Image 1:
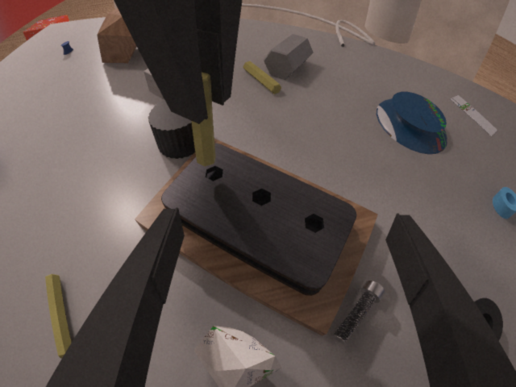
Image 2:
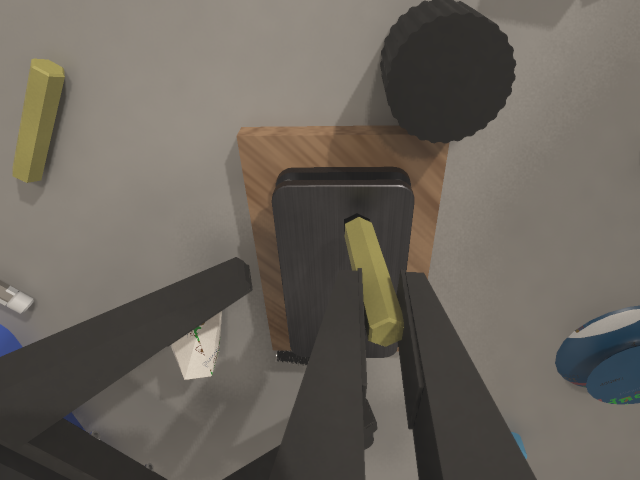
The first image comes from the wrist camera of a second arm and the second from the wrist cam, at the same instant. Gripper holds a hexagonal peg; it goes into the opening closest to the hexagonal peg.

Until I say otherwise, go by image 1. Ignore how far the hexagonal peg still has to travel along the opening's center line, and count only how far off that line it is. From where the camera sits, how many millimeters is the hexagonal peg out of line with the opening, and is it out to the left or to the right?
3 mm, to the left
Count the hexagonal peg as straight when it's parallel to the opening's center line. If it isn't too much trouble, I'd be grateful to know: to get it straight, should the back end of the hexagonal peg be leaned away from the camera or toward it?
Toward
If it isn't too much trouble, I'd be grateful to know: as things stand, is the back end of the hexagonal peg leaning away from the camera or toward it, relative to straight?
Away
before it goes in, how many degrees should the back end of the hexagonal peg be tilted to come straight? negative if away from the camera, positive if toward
+7°
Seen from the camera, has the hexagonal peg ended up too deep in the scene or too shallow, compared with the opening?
Too deep
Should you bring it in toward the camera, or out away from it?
In toward the camera
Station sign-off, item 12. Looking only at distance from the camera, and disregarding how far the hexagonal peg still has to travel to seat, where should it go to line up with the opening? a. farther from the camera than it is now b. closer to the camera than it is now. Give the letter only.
b
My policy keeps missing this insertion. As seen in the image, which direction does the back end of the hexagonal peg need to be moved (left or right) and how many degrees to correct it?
Left, 4 degrees
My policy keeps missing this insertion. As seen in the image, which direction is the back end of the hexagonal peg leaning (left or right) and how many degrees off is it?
Right, 4 degrees
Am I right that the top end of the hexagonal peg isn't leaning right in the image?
No
